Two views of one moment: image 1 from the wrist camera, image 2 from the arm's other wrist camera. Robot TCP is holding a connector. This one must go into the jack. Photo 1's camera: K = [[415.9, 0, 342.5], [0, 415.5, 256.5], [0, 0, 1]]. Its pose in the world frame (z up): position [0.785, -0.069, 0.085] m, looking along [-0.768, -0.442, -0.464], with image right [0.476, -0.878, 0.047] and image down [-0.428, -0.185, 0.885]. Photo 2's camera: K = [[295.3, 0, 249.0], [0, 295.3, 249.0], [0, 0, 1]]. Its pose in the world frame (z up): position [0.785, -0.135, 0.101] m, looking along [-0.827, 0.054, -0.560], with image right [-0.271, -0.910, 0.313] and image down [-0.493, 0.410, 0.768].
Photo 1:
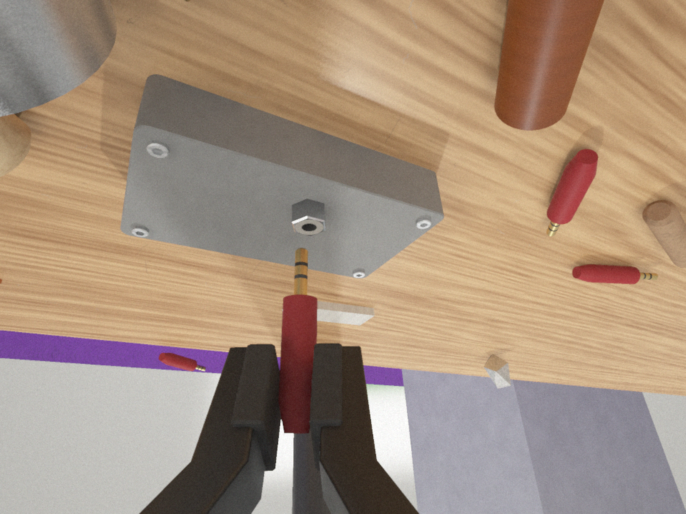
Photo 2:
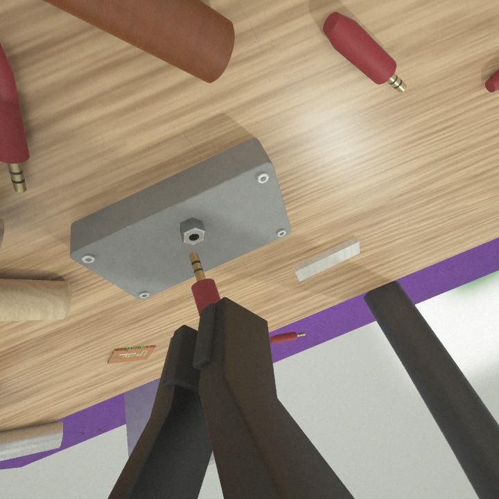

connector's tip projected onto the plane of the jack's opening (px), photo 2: (189, 239)
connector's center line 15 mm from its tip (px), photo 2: (203, 287)
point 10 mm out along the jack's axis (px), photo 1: (309, 258)
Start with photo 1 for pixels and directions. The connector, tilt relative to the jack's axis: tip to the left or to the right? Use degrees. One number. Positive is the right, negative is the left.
1.7
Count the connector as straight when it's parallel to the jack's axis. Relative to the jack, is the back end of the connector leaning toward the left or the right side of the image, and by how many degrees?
Toward the left side, 1.7 degrees
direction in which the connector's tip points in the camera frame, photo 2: [-0.35, -0.81, 0.47]
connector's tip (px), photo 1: (301, 249)
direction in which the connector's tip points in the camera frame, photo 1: [-0.01, -0.93, 0.38]
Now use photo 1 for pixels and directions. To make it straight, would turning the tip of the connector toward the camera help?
No
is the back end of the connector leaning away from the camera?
yes
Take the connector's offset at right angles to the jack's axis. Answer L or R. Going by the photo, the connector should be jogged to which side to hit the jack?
R
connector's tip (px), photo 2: (193, 254)
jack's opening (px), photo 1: (309, 227)
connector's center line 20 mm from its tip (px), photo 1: (299, 322)
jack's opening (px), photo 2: (194, 237)
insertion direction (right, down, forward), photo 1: [-0.05, -0.88, 0.46]
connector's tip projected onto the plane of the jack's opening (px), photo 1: (301, 225)
